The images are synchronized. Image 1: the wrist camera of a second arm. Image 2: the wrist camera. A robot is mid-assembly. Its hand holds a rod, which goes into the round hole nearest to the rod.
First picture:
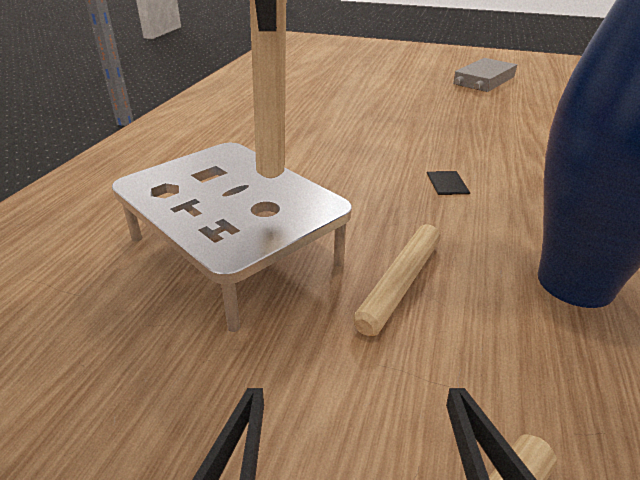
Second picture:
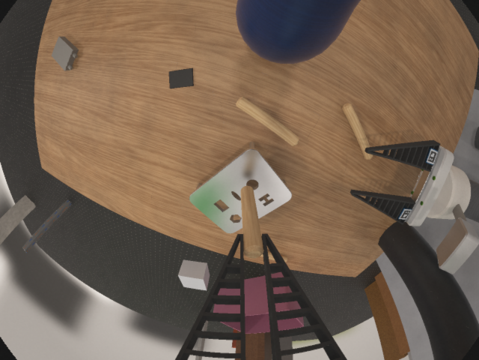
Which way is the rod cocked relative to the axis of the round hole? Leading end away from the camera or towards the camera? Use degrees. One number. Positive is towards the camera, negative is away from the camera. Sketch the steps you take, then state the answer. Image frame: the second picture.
If it were straight, the rod would be seen about 33° from end-on
It's seen about 31° from end-on
Its rear end leans 33 - 31 = 2° towards the camera, so its leading end points away from the camera
=> -2

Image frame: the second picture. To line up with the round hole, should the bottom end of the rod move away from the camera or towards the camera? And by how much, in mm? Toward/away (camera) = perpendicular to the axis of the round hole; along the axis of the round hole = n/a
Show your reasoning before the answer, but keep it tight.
The second picture: leading end at (246, 190), round hole at (252, 184)
The first picture: leading end at (270, 173), round hole at (265, 209)
Let g be the gap along the axis, d the offset away from the second picture's camera, and s the offset to the right in the second picture
s ≈ -5.0 mm
In the second picture it looks 4.8 mm out along the axis: 0.51 g + 0.86 d + 0.02 s = 4.8
In the first picture it looks 14.5 mm out along the axis: 0.85 g + 0.04 d - 0.53 s = 14.5
Solving: g = 14.1 mm, d = -2.6 mm
=> Away, 2.6 mm

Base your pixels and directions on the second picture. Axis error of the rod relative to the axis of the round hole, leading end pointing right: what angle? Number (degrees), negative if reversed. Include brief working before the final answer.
Leading end at (246, 190)
50 mm back along its center line: (251, 228)
If it were straight, that would be at (244, 230)
The difference has a component of 6.6 px right
At about 1.5 px/mm, that's 6.6 / 1.5 = 4.4 mm
Its rear end leans asin(4.4 / 50) = 5° that way, so its leading end points left
=> -5

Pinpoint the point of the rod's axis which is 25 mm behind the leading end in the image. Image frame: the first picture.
(269, 116)

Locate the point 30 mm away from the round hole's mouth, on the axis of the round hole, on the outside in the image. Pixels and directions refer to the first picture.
(261, 142)

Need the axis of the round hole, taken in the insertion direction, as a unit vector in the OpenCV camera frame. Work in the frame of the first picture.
[-0.01, 0.81, 0.59]

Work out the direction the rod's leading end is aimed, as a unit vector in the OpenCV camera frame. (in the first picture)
[-0.06, 0.76, 0.65]

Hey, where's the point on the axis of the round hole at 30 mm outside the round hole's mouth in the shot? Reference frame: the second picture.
(252, 203)

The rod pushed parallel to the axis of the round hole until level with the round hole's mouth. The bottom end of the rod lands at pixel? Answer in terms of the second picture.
(247, 182)

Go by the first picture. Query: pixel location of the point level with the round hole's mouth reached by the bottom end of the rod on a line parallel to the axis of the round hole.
(272, 202)

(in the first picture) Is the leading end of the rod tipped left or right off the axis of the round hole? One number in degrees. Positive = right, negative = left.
-2

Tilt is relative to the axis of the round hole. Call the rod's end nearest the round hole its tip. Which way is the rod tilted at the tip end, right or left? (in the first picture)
Left

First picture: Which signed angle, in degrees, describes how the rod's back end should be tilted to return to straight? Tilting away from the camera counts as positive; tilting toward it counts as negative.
+5°

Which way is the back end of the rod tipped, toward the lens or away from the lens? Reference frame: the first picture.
Toward the lens

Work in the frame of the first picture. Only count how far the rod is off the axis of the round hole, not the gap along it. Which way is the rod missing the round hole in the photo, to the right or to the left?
It's missing it to the right.

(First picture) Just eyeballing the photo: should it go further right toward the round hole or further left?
It should go further left.
